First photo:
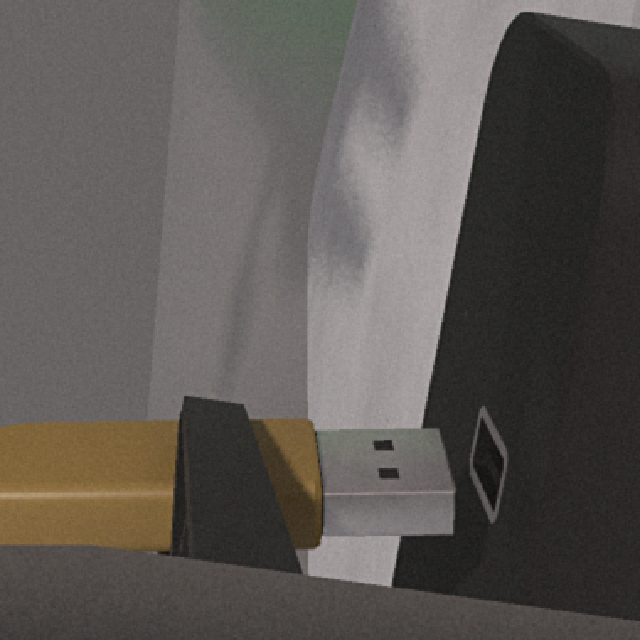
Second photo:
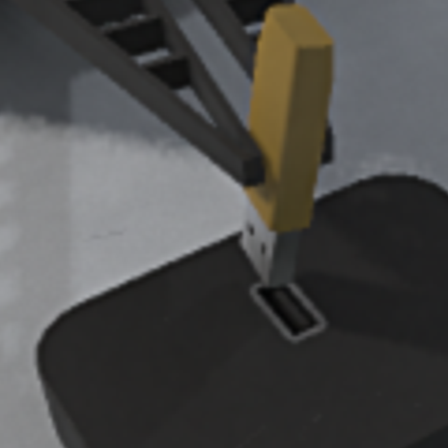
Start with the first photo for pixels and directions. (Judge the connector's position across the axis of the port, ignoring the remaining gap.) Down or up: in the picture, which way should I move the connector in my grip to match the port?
up
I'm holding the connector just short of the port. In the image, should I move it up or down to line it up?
up
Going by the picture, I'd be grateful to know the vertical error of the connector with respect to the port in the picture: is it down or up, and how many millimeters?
Down, 2.1 mm
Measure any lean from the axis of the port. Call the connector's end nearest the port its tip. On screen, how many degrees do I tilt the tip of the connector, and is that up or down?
9°, down
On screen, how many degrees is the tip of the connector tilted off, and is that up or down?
9°, up
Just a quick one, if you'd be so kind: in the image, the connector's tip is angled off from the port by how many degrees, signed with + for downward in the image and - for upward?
-9°
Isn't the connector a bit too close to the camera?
Yes
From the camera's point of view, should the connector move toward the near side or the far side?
Toward the far side.
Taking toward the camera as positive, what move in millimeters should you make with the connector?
-5.9 mm
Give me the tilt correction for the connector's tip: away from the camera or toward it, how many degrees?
Away from the camera, 5°
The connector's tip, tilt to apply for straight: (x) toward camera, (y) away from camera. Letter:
y
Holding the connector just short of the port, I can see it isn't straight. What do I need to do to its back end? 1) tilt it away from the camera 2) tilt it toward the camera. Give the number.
2
